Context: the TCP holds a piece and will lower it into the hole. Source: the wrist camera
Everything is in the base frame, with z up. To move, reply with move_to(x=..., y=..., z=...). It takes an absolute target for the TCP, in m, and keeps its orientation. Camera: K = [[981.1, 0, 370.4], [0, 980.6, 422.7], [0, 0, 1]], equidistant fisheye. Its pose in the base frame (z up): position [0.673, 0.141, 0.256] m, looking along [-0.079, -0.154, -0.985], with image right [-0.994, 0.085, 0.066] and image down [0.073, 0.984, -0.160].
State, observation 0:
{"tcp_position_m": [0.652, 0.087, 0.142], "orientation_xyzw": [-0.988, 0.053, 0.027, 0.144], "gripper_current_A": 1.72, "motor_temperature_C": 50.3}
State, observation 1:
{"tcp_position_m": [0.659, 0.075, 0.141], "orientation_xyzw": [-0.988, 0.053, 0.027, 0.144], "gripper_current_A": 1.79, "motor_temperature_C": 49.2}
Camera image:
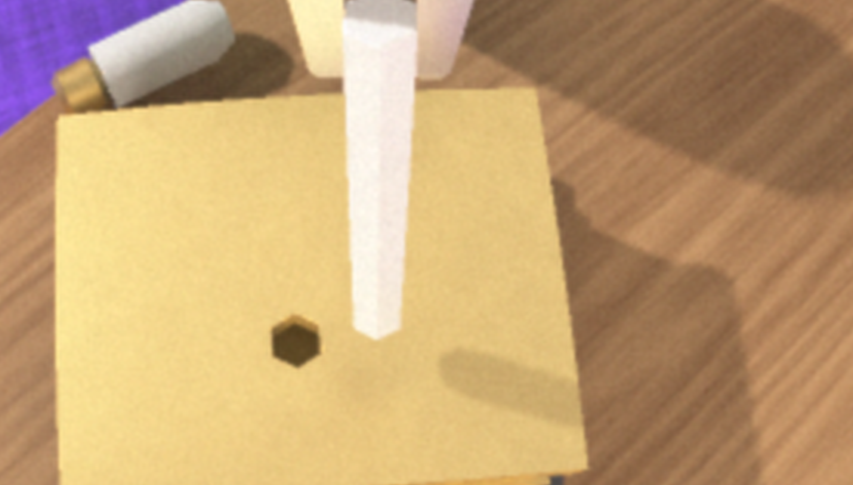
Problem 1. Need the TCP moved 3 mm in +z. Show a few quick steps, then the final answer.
Now at [0.659, 0.075, 0.141]
Move by [0.000, 0.000, 0.003]
x: 0.659 + 0.000 = 0.659
y: 0.075 + 0.000 = 0.075
z: 0.141 + 0.003 = 0.144
=> move_to(x=0.659, y=0.075, z=0.144)
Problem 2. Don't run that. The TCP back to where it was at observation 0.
move_to(x=0.652, y=0.087, z=0.142)
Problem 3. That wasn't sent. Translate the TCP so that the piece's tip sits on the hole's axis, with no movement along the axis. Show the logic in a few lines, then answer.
Now at [0.659, 0.075, 0.141]
Move by [0.016, 0.000, 0.000]
x: 0.659 + 0.016 = 0.675
y: 0.075 + 0.000 = 0.075
z: 0.141 + 0.000 = 0.141
=> move_to(x=0.675, y=0.075, z=0.141)
